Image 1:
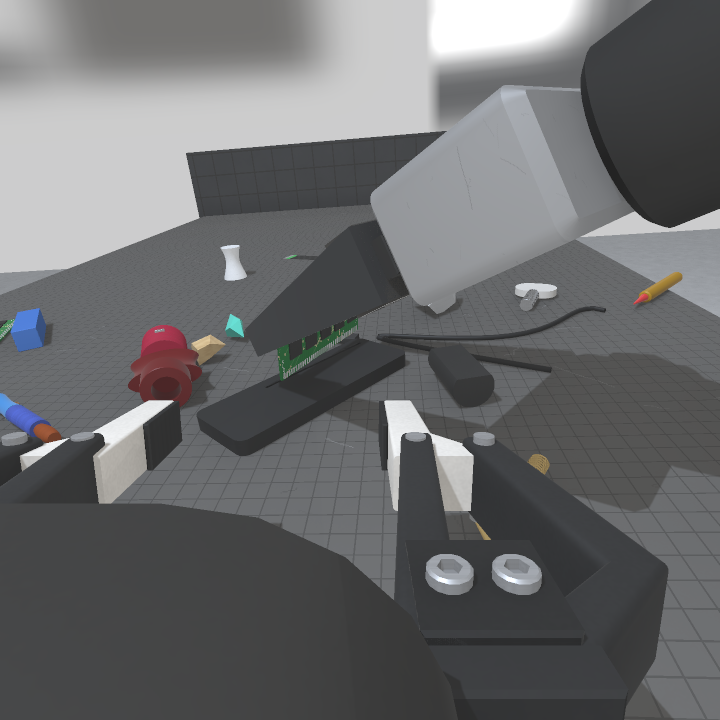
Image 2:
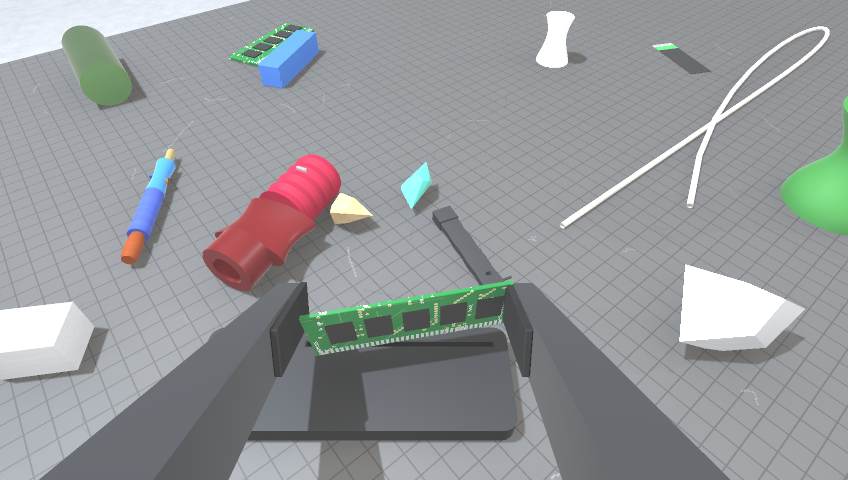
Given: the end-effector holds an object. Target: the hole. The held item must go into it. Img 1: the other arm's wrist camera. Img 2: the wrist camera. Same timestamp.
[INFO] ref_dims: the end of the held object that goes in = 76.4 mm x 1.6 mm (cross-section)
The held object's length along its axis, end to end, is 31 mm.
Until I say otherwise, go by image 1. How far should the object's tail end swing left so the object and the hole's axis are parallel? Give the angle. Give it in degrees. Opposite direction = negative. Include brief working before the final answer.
Bottom at (322, 352)
10 mm back along its center line: (322, 338)
If it were straight, that would be at (321, 337)
The difference has a component of 1.1 px right
At about 1.66 px/mm, that's 1.1 / 1.66 = 0.7 mm
Its tail end leans asin(0.7 / 10) = 4° that way, so its bottom points left
Answer: +4
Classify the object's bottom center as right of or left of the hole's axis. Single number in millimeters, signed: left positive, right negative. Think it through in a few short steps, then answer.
Bottom at (322, 352), hole at (317, 362)
Gap along the axis ≈ 5.1 mm
Pushed straight in, it lands at (323, 360)
Its miss has a component of 6.9 px right
Scale that way ≈ 1.63 px/mm
Offset = 6.9 / 1.63 = 4.2 mm
Answer: -4.2
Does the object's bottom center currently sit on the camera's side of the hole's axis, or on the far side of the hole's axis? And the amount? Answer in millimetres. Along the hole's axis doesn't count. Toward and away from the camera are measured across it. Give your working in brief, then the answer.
Image 1: bottom at (322, 352), hole at (317, 362)
Image 2: bottom at (411, 337), hole at (399, 343)
Let g be the gap along the axis, d the offset away from image 1's camera, and s the offset to the right in image 1
s ≈ 4.2 mm
In image 1 it looks 5.8 mm out along the axis: 0.91 g + 0.41 d = 5.8
In image 2 it looks 5.1 mm across the axis (right is positive): 0.7 d + 0.71 s = 5.1
Solving: g = 5.0 mm, d = 3.0 mm
Answer: 3.0 mm to the far side
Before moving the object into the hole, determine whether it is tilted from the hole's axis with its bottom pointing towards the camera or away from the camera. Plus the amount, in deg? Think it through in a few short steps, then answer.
Bottom at (322, 352)
10 mm back along its center line: (322, 338)
If it were straight, that would be at (321, 337)
The difference has a component of 0.7 px towards the camera
At about 0.61 px/mm, that's 0.7 / 0.61 = 1.1 mm
Its tail end leans asin(1.1 / 10) = 6° that way, so its bottom points away from the camera
Answer: 6 degrees away
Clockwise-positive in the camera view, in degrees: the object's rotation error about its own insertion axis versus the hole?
-10°
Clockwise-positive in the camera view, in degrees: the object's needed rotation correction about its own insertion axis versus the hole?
10°
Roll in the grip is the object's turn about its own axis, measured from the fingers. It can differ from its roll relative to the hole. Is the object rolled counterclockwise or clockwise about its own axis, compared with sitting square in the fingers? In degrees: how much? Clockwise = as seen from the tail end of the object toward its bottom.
10 degrees counterclockwise
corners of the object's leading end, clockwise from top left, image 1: (282, 379), (354, 329), (356, 330), (284, 379)
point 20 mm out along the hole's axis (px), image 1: (313, 332)
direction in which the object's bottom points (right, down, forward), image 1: [-0.01, 0.86, 0.51]
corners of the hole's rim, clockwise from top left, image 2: (309, 341), (489, 341), (490, 345), (308, 345)
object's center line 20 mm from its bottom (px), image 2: (409, 314)
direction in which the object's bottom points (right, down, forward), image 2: [0.02, 0.59, 0.80]
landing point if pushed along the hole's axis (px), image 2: (412, 344)
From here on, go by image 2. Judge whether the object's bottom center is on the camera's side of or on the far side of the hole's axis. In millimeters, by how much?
0.8 mm to the camera's side
